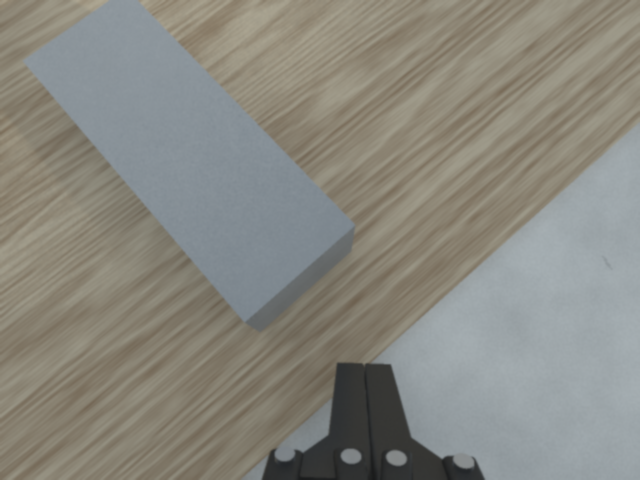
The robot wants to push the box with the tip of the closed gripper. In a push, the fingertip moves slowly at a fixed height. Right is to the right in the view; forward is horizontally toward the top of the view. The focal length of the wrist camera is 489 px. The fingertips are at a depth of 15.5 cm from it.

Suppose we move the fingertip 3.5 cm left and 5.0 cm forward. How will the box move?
It slides along with almost no turn.

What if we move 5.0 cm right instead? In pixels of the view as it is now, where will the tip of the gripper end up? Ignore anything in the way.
[521, 393]

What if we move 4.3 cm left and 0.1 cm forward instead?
[227, 390]
